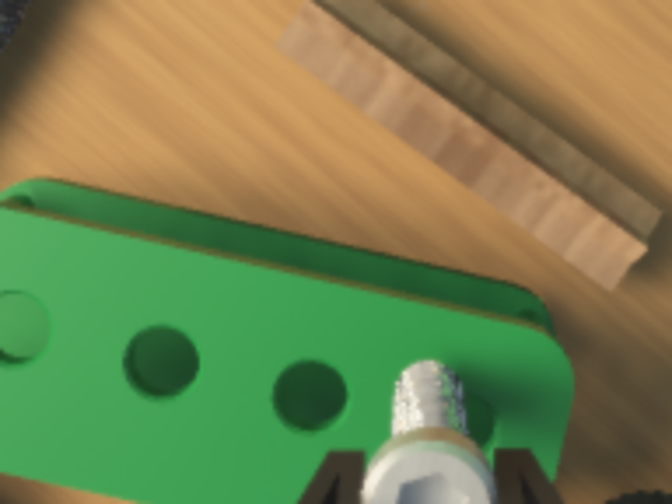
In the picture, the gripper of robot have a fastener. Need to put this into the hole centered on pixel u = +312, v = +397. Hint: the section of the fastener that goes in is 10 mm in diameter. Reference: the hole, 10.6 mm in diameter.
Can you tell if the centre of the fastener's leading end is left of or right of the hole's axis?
right

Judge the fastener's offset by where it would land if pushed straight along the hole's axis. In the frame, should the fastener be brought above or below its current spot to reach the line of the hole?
Below

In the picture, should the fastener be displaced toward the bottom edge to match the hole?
Yes

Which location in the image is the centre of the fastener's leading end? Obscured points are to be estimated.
[428, 392]

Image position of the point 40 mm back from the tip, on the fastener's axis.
[429, 479]

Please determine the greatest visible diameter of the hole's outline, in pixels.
72 px

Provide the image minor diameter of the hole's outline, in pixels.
70 px

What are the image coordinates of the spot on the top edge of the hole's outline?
[311, 362]

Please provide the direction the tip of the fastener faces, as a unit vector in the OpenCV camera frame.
[0.00, -0.06, 1.00]

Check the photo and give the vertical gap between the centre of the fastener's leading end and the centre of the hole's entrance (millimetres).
1 mm

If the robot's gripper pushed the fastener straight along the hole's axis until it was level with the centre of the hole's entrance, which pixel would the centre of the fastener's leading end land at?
[428, 390]

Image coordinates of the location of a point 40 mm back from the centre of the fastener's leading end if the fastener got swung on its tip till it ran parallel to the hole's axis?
[429, 479]
